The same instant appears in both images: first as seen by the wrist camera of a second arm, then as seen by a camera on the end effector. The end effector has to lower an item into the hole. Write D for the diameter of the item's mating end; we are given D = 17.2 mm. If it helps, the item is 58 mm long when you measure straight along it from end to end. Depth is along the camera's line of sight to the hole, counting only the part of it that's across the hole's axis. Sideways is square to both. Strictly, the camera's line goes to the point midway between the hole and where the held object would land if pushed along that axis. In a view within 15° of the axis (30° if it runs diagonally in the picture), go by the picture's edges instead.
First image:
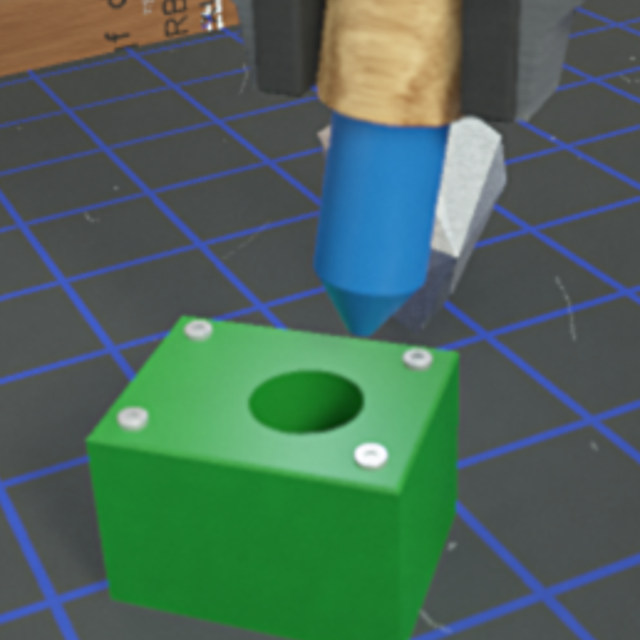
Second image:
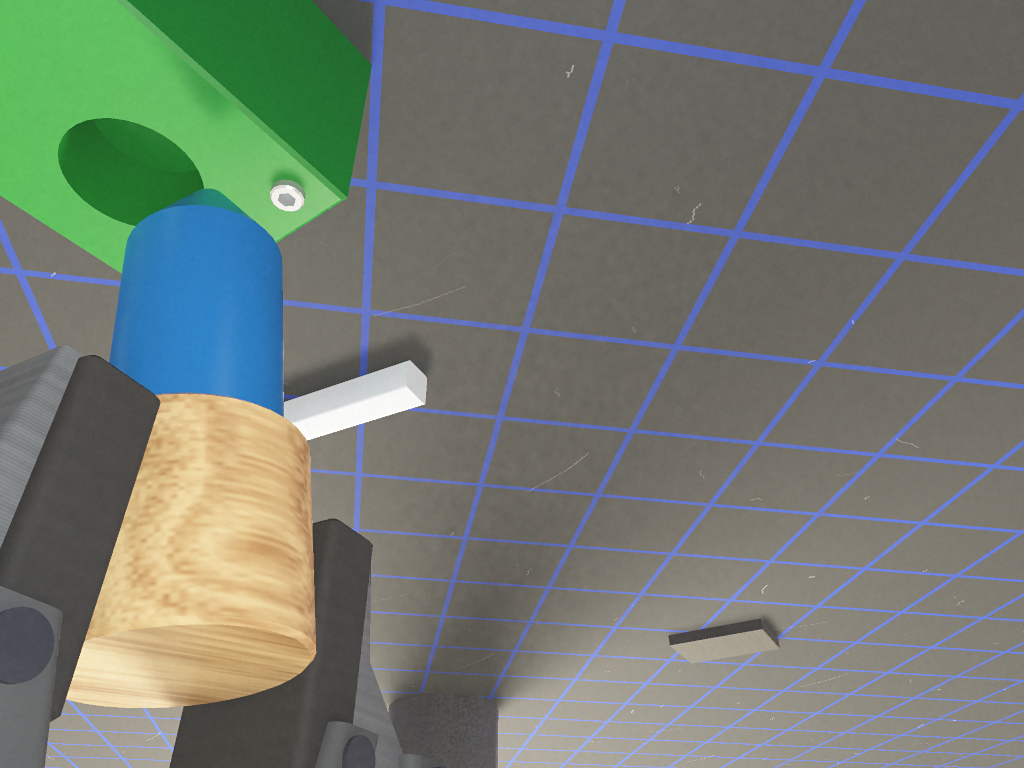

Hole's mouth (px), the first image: (306, 401)
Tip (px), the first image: (360, 330)
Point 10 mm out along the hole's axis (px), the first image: (303, 345)
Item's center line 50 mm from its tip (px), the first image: (407, 11)
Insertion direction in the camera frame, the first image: [0.09, 0.86, 0.51]
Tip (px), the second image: (210, 200)
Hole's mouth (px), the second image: (132, 177)
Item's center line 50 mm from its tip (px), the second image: (186, 580)
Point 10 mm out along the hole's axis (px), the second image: (110, 229)
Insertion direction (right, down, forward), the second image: [0.00, -0.80, 0.60]
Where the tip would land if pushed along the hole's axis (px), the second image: (222, 165)
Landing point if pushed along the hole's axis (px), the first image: (361, 368)
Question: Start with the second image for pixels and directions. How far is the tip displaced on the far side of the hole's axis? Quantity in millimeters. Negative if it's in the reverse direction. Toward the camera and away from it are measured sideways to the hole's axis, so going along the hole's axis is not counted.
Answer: -8.3
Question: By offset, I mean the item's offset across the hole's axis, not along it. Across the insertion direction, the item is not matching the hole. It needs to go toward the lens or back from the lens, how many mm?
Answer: Back from the lens, 8.3 mm.
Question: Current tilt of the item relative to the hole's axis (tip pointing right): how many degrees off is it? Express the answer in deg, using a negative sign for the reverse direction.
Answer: -9
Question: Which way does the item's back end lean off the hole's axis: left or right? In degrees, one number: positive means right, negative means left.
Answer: +9
